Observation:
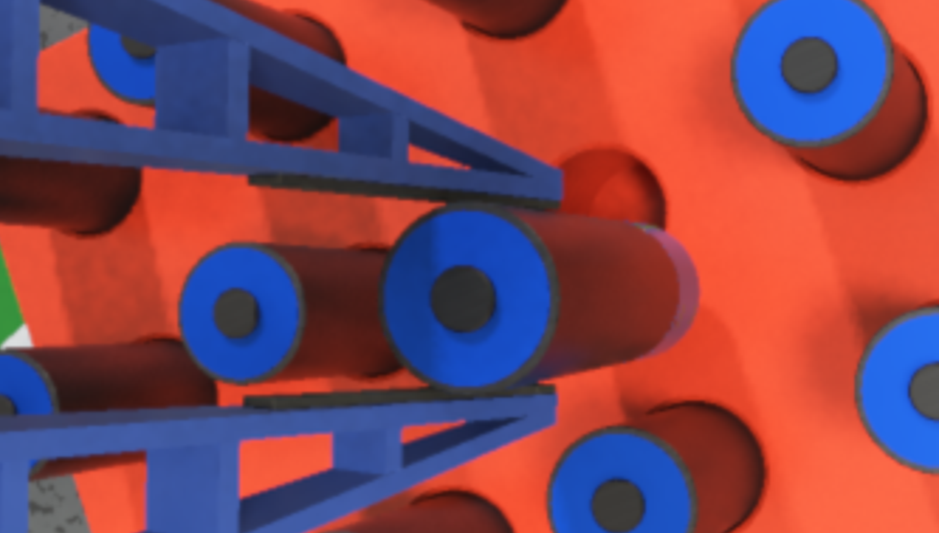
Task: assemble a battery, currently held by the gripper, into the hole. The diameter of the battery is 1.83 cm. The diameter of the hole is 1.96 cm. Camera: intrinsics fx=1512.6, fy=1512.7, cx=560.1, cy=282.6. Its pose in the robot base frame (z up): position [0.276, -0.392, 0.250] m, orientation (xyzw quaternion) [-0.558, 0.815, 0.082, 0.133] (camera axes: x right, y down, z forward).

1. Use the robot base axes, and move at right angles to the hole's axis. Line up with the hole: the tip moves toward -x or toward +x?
+x

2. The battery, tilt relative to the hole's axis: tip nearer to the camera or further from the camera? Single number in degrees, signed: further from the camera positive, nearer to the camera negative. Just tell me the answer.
1

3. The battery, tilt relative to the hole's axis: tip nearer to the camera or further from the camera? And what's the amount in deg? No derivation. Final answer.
1° further

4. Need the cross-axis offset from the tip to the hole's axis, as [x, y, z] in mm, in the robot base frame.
[12.9, 3.3, 0.0]

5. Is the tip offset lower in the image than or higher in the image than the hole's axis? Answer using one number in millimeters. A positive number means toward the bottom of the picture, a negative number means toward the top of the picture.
9.8

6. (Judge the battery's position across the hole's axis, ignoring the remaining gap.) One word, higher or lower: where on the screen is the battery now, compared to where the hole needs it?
lower

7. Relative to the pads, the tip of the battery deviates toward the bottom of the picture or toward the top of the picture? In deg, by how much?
1° up

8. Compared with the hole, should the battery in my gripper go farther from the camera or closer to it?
It should go farther from the camera.

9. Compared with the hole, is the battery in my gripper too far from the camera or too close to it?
It's too close to the camera.

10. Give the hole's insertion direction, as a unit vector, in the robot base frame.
[0.00, 0.00, -1.00]

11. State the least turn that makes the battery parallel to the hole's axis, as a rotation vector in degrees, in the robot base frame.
[-1, 2, 0]
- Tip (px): (634, 291)
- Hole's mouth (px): (599, 215)
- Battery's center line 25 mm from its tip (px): (583, 293)
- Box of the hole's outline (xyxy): [534, 147, 666, 284]
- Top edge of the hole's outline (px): (607, 147)
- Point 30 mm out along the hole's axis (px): (530, 201)
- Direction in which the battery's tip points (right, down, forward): [0.29, -0.01, 0.96]
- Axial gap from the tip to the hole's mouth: 9.5 mm
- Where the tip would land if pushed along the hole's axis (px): (652, 292)
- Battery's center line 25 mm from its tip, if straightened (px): (578, 289)
